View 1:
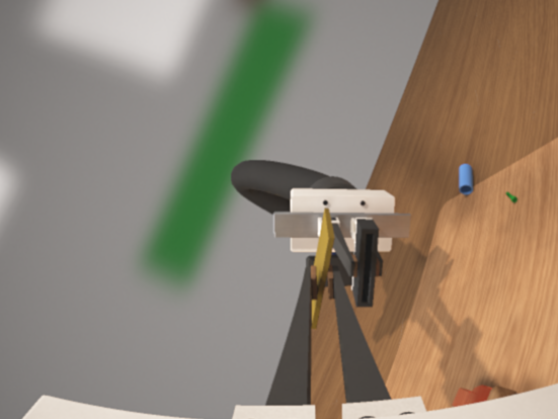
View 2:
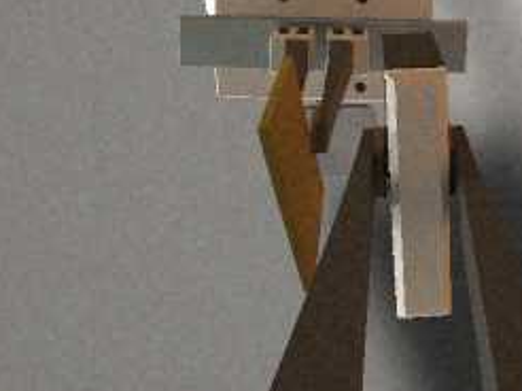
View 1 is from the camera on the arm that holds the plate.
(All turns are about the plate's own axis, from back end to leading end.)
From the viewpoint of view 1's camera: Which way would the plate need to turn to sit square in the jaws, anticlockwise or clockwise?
anticlockwise

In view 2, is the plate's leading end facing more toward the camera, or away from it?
toward

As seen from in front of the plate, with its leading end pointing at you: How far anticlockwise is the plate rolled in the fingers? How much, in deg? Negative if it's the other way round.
+12.8

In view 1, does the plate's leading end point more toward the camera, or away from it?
away

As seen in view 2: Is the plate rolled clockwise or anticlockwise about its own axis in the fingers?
anticlockwise
